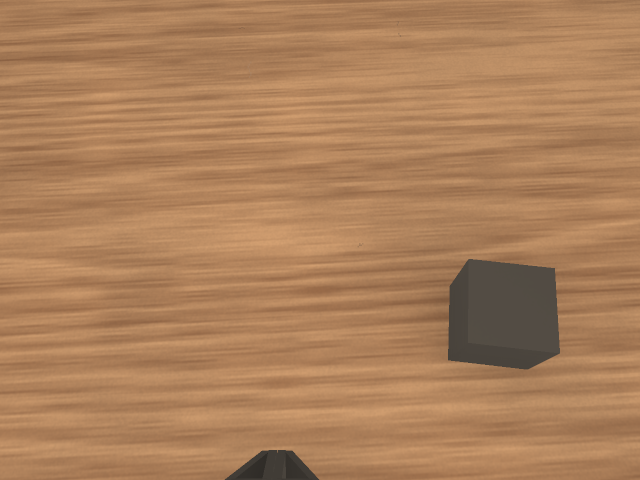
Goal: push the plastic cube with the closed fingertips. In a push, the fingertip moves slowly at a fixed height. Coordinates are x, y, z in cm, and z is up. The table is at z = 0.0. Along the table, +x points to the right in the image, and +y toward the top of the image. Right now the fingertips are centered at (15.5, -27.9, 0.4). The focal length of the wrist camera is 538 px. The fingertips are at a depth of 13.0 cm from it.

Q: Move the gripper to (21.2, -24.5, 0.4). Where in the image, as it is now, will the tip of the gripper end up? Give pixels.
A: (494, 326)

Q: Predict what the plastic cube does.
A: It slides, and turns counterclockwise by about 15° (seen from above).

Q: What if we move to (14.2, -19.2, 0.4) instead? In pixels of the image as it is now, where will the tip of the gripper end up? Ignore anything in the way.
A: (241, 154)
